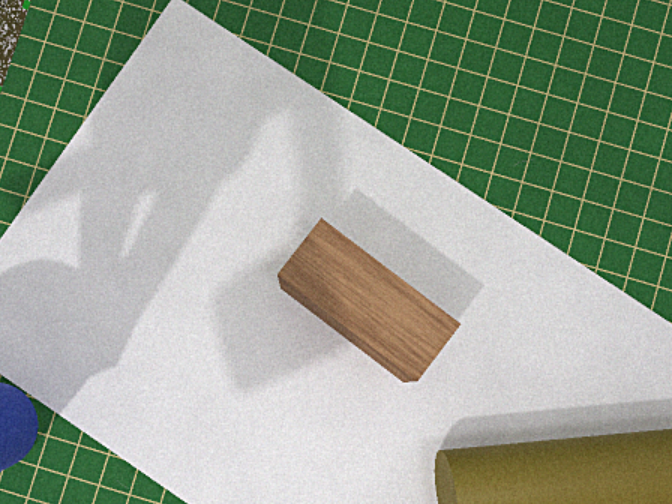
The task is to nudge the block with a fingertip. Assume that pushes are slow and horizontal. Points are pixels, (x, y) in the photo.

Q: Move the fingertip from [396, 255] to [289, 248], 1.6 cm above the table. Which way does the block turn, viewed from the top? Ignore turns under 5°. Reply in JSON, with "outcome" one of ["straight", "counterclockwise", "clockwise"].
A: {"outcome": "counterclockwise"}
